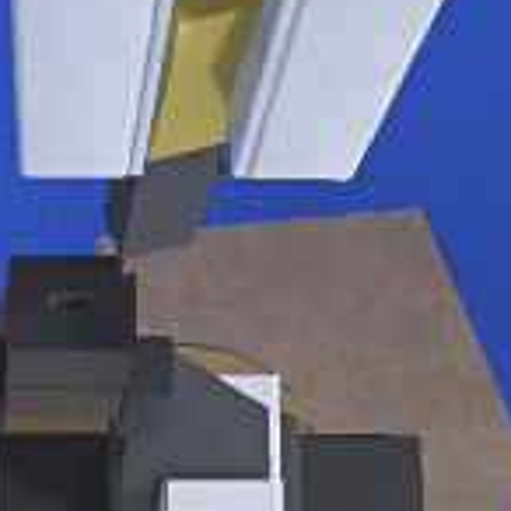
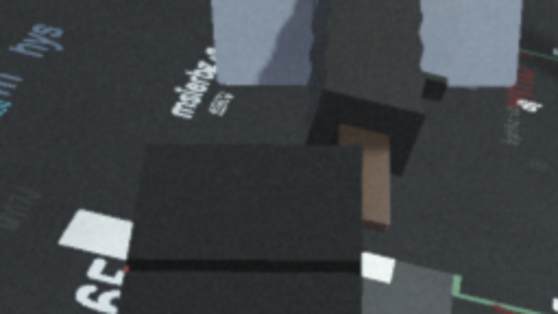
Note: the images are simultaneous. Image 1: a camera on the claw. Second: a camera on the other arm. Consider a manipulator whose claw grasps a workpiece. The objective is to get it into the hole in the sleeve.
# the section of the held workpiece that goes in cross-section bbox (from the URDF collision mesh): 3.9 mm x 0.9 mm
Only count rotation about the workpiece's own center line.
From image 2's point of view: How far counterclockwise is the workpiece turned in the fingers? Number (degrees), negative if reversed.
-16

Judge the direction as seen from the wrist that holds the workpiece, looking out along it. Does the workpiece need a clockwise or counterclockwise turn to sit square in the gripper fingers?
Clockwise

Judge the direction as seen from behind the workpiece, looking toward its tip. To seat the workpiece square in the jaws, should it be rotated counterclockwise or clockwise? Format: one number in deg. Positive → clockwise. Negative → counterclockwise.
16

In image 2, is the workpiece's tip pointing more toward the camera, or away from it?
Toward

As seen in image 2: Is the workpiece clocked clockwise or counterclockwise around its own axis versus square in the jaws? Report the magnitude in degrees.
Clockwise, 16 degrees
